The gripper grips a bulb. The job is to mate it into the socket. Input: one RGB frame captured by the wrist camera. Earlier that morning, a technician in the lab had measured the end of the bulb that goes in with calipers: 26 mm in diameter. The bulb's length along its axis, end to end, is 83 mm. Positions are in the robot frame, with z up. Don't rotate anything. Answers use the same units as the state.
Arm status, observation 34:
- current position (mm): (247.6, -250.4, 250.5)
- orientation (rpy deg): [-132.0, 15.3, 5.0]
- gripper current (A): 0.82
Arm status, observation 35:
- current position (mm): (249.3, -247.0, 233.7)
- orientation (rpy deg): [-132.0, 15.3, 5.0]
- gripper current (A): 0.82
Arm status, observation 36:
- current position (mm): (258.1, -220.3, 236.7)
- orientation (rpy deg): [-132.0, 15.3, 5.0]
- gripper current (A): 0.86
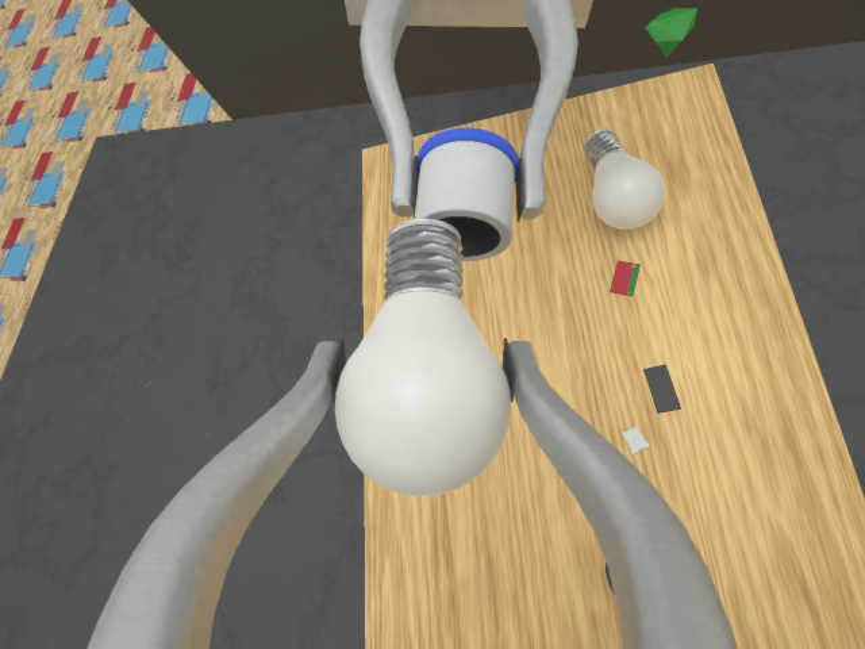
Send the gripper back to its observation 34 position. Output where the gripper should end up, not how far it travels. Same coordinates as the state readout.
(247.6, -250.4, 250.5)
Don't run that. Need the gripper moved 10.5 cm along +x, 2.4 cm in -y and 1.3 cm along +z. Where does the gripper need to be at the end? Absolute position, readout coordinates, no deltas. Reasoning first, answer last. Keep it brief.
Now at (258.1, -220.3, 236.7)
Move by (105.0, -24.0, 13.0)
x: 258.1 + 105.0 = 363.1
y: -220.3 - 24.0 = -244.3
z: 236.7 + 13.0 = 249.7
Answer: (363.1, -244.3, 249.7)
